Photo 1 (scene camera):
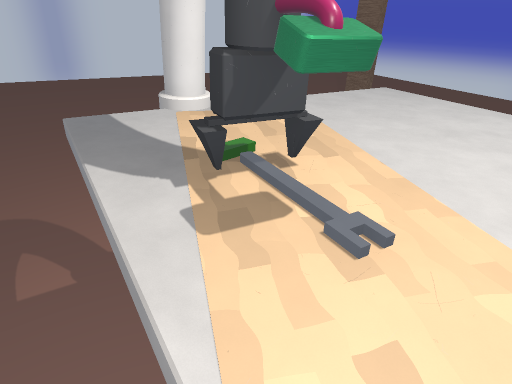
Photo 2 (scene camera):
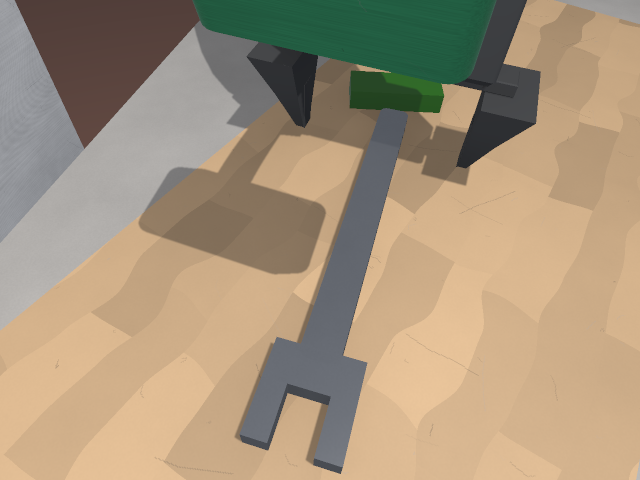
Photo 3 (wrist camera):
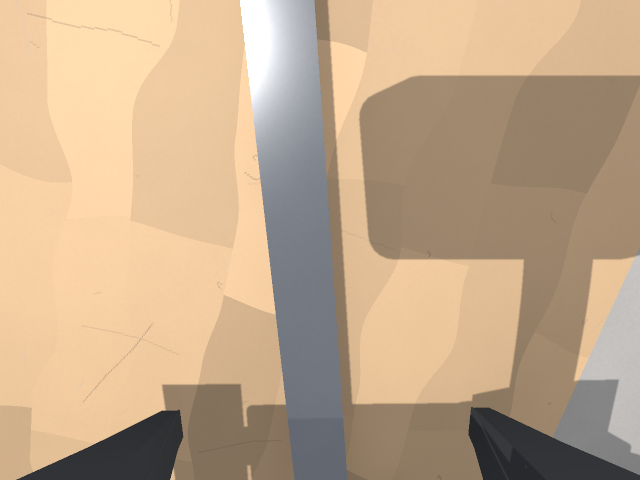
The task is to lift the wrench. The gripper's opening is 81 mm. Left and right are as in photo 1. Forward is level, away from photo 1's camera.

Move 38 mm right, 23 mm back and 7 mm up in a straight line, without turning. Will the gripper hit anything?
No
